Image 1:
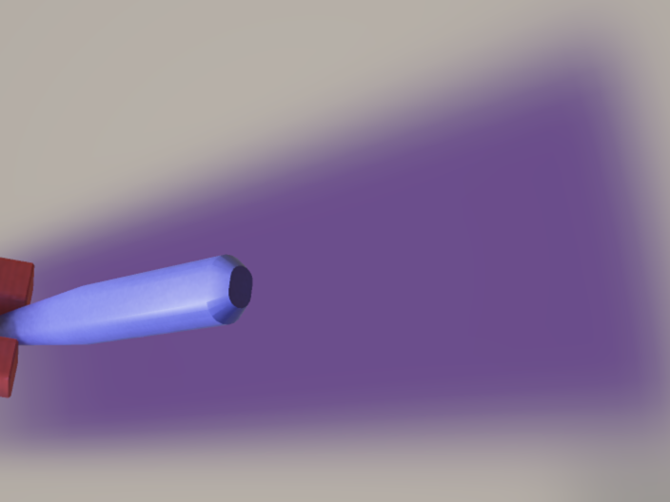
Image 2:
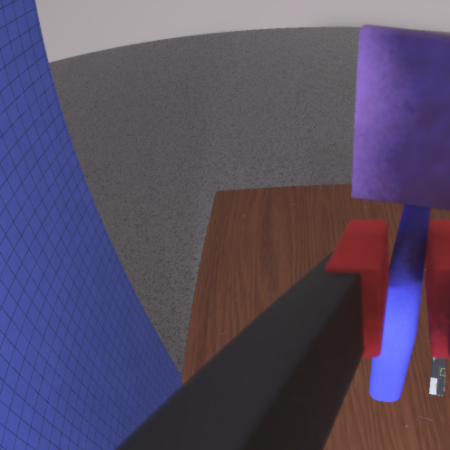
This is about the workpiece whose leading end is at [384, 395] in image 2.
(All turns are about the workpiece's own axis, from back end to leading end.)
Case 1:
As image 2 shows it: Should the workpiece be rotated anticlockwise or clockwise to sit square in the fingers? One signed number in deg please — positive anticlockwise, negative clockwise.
4

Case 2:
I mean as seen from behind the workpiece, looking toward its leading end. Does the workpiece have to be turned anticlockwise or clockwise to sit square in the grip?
anticlockwise

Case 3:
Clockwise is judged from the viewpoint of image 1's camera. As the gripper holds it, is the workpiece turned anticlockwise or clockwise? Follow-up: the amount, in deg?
anticlockwise, 4 deg
